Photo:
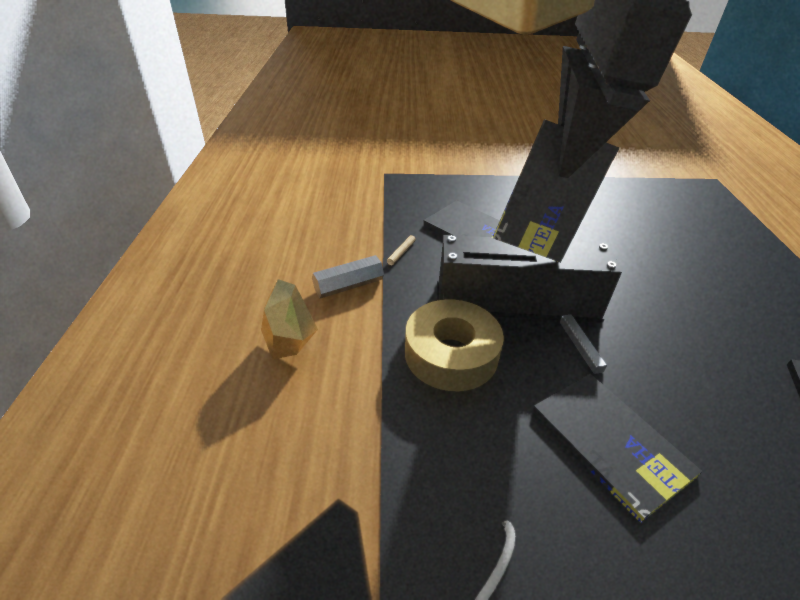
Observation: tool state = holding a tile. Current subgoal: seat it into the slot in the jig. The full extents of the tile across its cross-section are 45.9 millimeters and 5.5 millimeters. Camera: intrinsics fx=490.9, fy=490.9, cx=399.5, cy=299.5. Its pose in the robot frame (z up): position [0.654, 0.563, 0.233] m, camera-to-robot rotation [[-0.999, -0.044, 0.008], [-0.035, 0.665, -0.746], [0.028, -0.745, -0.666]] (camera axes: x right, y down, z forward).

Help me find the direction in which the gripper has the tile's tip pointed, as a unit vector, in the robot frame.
[0.29, 0.28, -0.92]
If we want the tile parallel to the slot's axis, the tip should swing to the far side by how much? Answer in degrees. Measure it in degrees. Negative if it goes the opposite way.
21
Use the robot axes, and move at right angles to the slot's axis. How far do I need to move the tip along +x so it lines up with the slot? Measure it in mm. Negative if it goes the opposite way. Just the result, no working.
15.9
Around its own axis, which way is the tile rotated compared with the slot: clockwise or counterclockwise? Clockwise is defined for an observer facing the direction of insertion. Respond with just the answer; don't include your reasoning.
Clockwise
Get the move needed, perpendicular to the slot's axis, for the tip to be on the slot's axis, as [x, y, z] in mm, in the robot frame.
[15.9, -0.1, 0.0]
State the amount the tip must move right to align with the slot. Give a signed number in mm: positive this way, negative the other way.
-15.4
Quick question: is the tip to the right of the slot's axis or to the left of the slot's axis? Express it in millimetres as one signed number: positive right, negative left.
15.4
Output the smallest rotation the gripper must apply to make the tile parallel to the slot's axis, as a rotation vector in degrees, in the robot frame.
[-16, 17, 0]
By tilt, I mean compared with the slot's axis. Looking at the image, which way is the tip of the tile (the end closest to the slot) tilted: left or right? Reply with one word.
left
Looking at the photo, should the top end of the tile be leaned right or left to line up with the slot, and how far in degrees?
Left, 12°
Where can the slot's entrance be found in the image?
(499, 256)
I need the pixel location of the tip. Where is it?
(526, 249)
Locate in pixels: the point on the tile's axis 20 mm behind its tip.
(540, 220)
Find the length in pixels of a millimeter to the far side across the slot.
0.9
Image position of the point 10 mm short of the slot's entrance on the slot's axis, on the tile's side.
(502, 244)
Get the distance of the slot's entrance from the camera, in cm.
32.6 cm
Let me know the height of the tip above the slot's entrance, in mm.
6.7
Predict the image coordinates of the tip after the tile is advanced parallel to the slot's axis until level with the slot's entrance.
(524, 258)
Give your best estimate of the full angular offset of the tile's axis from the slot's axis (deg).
24
